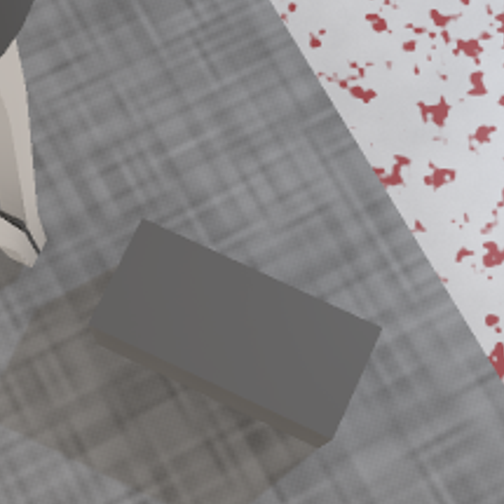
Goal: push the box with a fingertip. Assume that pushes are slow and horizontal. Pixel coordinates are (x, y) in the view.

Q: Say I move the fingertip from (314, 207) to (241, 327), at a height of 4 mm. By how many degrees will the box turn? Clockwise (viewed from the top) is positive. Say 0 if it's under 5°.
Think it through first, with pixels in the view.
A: In the view, it goes mostly down.
The center of mass is at (233, 336). Projected to the push's height, it's at (231, 343).
The push's line passes through the center of mass.
Pushing down, through the center of mass, slides it with almost no turn.
Answer: 0
